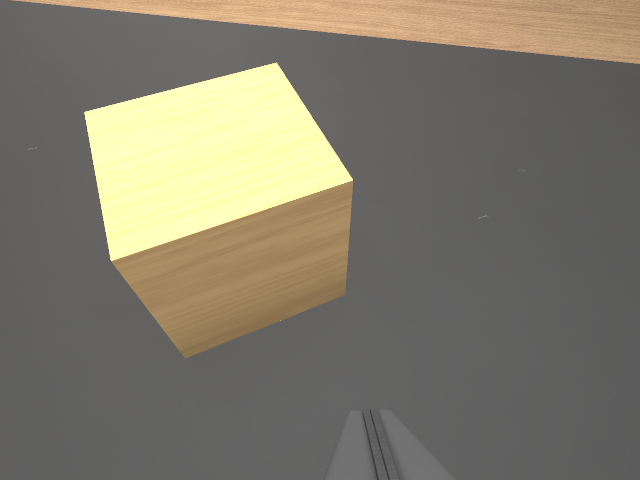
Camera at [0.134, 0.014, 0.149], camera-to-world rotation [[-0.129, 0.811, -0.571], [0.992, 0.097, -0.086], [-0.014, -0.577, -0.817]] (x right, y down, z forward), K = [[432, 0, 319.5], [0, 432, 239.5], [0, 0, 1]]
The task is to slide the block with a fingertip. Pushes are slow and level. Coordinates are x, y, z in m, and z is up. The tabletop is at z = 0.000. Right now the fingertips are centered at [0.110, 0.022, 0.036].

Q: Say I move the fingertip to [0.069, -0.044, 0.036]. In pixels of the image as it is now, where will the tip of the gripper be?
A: [164, 261]

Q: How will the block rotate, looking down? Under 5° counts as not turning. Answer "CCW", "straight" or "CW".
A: CW

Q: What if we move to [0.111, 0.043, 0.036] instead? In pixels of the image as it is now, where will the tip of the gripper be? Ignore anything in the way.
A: [457, 448]

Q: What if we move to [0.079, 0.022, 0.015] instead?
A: [371, 343]
